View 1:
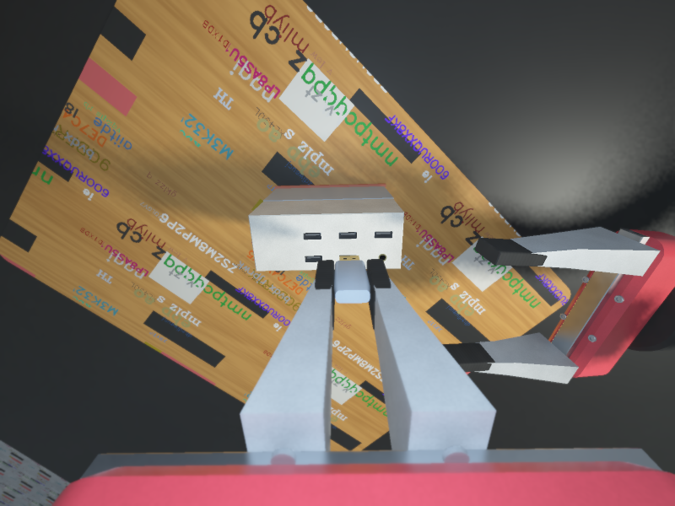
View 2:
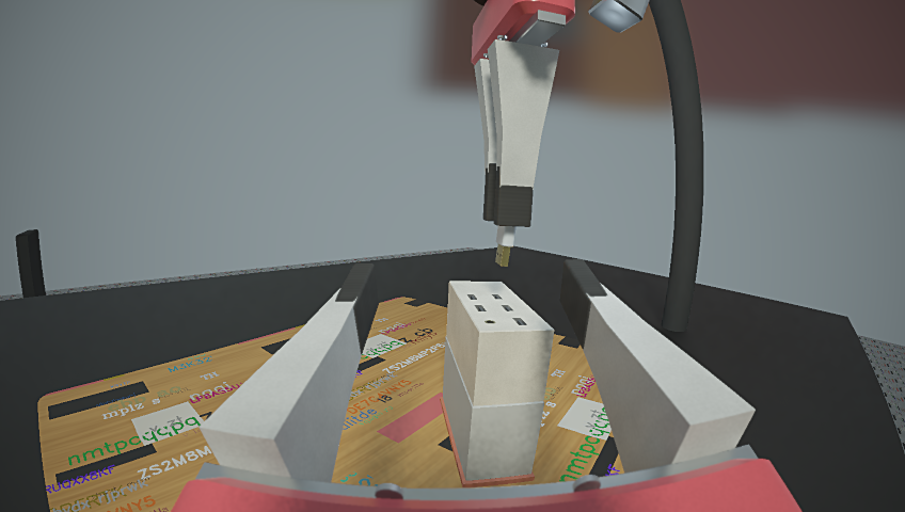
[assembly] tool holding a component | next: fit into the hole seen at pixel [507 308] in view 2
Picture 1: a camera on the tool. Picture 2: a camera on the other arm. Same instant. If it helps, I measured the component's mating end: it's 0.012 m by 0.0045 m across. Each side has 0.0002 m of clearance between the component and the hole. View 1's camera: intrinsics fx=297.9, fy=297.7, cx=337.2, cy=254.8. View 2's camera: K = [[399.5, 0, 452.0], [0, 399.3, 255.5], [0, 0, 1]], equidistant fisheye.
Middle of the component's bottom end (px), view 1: (349, 259)
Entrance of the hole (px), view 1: (347, 235)
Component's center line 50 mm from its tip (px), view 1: (352, 294)
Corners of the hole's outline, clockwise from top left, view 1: (338, 232), (356, 231), (356, 238), (338, 239)
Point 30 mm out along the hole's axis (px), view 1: (349, 251)
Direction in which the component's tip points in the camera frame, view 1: [0.01, -0.31, 0.95]
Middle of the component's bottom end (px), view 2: (501, 264)
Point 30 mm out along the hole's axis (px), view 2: (511, 260)
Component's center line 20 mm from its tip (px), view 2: (506, 231)
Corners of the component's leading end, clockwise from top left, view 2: (495, 262), (502, 262), (507, 266), (500, 266)
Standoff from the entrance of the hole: 27.3 mm
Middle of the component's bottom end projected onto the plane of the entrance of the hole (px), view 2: (497, 308)
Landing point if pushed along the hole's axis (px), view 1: (347, 243)
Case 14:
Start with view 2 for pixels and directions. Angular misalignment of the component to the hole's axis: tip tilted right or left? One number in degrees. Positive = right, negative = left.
-4
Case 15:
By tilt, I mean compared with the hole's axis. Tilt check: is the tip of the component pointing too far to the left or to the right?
left
